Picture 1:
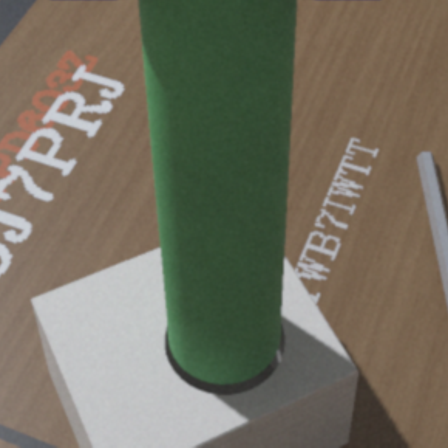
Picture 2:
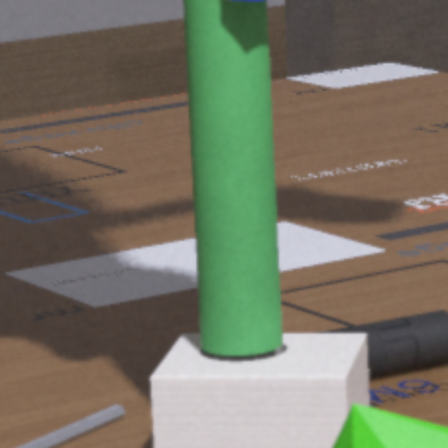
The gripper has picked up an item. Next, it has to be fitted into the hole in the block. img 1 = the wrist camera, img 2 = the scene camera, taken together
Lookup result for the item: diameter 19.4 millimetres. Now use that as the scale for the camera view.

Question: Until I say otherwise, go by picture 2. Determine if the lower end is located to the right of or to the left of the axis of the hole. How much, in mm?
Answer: 0 mm

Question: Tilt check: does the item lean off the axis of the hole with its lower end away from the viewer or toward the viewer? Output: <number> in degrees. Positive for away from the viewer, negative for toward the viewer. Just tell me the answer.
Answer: 0
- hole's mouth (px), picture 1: (224, 339)
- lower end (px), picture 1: (224, 332)
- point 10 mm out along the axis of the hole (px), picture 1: (223, 307)
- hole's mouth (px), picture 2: (243, 349)
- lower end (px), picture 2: (241, 344)
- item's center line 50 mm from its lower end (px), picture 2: (231, 135)
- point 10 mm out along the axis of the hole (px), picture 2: (241, 308)
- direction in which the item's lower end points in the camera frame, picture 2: [0.05, 0.99, 0.16]
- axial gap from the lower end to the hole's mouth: 1 mm
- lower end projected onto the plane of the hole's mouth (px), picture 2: (242, 350)
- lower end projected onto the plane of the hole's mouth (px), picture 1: (224, 337)
